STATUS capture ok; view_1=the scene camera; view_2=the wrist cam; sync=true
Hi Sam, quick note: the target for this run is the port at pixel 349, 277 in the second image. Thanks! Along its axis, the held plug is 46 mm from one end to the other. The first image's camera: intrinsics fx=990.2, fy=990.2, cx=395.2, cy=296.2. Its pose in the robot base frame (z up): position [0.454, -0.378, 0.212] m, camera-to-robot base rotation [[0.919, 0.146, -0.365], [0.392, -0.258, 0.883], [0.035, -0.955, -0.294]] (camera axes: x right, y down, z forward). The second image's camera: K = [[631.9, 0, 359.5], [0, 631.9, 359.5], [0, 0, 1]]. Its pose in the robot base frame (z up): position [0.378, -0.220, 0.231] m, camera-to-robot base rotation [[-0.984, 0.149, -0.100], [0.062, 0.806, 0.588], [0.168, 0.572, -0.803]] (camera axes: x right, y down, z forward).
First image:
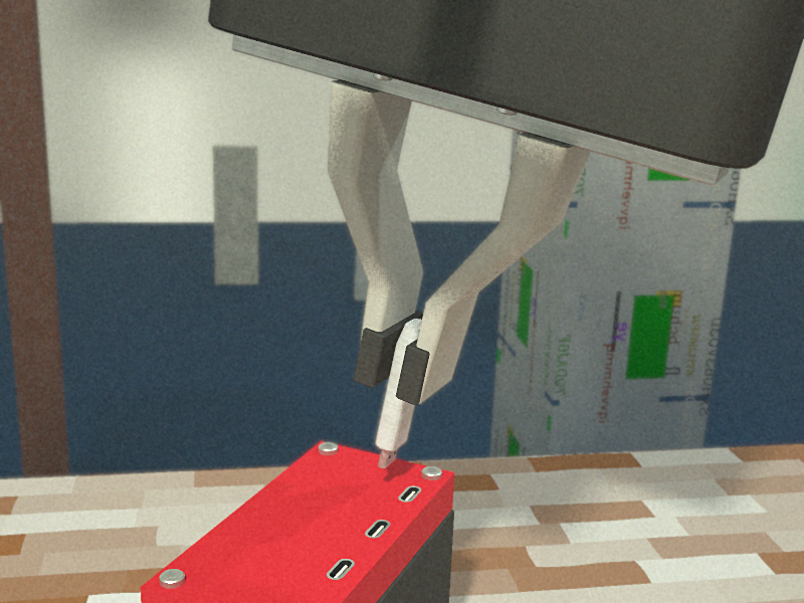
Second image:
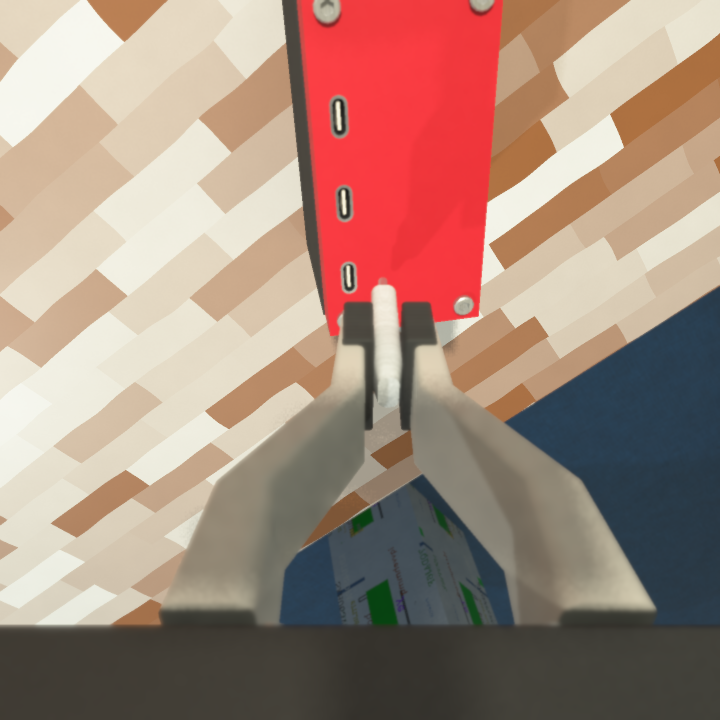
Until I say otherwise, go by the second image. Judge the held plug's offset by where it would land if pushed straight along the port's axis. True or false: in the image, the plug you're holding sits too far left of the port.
False
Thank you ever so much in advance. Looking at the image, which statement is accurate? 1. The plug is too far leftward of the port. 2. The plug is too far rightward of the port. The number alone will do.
2
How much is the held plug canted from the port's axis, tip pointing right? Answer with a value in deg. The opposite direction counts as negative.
9.5
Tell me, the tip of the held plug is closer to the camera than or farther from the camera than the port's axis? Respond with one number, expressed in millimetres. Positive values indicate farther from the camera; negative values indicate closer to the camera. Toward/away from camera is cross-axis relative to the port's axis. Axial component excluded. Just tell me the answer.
3.0
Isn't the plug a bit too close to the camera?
No
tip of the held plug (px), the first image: (386, 463)
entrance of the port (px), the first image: (409, 493)
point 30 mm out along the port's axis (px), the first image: (413, 400)
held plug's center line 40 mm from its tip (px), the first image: (412, 341)
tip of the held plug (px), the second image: (382, 289)
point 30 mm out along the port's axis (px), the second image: (367, 333)
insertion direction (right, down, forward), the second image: [-0.17, -0.57, 0.80]
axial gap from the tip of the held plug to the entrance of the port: 7.8 mm
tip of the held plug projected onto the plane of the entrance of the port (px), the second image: (377, 277)
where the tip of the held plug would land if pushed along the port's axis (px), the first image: (385, 486)
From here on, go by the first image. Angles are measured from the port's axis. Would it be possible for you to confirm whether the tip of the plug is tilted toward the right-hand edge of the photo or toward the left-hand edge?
It is tilted toward the left-hand edge.
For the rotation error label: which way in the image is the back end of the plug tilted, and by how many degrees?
Right, 9.1°
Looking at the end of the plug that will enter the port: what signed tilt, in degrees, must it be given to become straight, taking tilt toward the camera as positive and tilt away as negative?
3.4°
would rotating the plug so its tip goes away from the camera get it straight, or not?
no
